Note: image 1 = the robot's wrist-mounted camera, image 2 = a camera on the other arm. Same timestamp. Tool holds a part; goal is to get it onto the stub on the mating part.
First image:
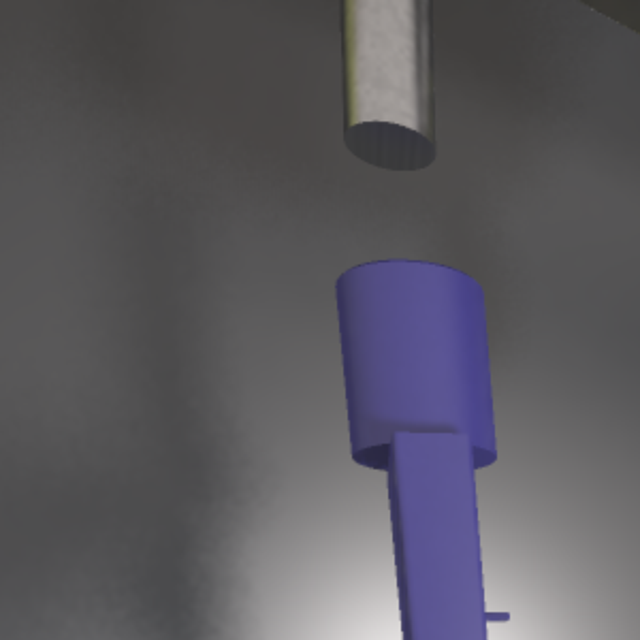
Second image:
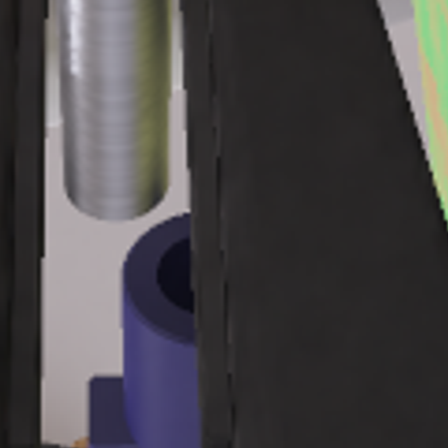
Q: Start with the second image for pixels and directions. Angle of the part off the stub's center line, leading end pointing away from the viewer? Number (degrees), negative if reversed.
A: 4

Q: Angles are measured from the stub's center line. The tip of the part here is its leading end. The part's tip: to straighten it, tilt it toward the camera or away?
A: Toward, by 4°.

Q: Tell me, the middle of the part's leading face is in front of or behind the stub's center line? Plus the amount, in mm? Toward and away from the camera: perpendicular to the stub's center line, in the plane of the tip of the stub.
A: in front, 1.4 mm

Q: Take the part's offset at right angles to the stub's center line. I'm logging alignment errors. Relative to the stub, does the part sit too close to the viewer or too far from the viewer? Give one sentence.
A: It sits too close to the viewer.

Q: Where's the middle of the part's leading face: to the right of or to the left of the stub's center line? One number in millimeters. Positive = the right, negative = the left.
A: 6.6

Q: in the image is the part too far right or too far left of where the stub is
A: too far right
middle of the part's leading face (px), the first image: [410, 288]
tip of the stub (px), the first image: [390, 147]
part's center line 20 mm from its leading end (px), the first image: [431, 516]
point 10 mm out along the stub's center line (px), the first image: [393, 273]
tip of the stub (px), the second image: [116, 180]
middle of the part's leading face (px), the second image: [210, 273]
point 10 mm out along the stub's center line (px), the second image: [118, 271]
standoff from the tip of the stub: 8.4 mm
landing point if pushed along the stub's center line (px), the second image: [213, 196]
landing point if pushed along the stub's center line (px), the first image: [408, 190]
